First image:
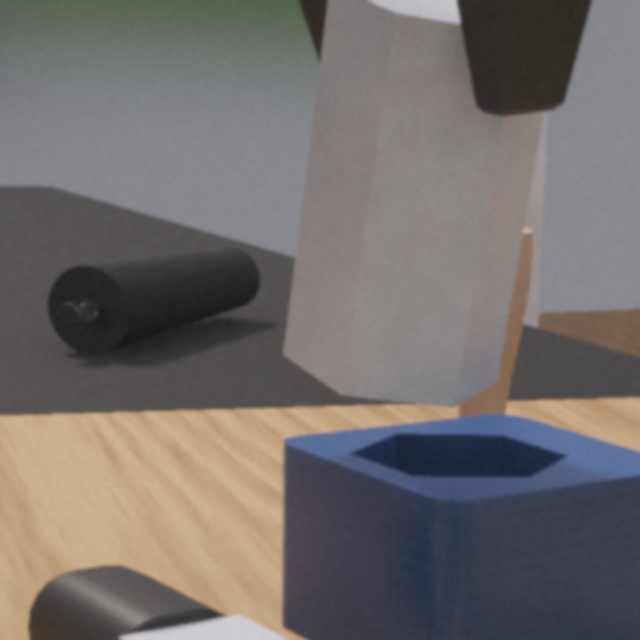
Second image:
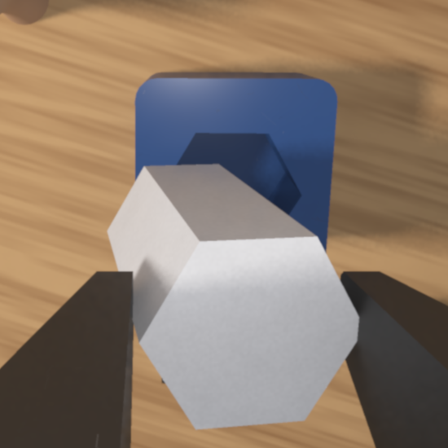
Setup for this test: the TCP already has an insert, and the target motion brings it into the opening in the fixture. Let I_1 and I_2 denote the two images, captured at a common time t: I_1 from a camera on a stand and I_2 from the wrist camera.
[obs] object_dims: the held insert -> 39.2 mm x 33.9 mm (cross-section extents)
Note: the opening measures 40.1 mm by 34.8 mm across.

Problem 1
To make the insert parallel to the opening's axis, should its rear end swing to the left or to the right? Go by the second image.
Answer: left

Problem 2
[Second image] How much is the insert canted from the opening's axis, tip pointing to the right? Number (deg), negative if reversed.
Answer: -11

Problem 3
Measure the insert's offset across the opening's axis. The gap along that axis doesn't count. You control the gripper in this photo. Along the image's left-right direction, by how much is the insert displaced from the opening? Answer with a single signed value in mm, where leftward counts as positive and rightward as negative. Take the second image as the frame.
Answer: +13.6 mm

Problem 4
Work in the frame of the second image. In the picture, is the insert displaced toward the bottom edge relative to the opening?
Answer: Yes
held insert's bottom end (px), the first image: [391, 368]
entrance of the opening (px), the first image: [460, 454]
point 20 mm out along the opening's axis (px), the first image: [464, 346]
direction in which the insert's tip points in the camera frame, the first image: [-0.20, 0.90, 0.38]
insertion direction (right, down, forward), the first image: [-0.06, 0.97, 0.25]
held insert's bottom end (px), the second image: [180, 228]
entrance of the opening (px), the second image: [230, 194]
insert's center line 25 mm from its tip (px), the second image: [201, 258]
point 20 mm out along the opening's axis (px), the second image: [234, 212]
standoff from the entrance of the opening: 14.1 mm
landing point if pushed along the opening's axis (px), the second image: [181, 214]
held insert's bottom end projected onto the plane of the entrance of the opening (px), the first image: [389, 443]

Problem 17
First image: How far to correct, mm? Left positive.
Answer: -12.9 mm

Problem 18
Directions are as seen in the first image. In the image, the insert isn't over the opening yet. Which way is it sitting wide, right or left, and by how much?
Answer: Left, 12.9 mm
